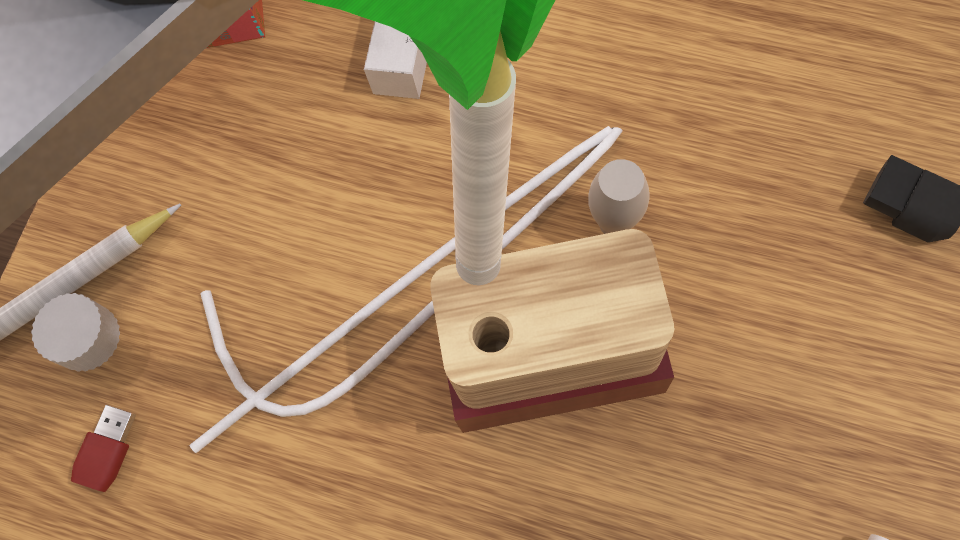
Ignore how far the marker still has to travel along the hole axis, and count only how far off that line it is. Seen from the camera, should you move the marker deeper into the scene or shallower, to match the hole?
Deeper
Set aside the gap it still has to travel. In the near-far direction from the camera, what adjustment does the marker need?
Move it farther from the camera.
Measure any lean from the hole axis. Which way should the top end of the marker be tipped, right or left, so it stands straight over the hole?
It should be tipped left.
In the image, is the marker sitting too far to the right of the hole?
Yes
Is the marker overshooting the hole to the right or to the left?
right
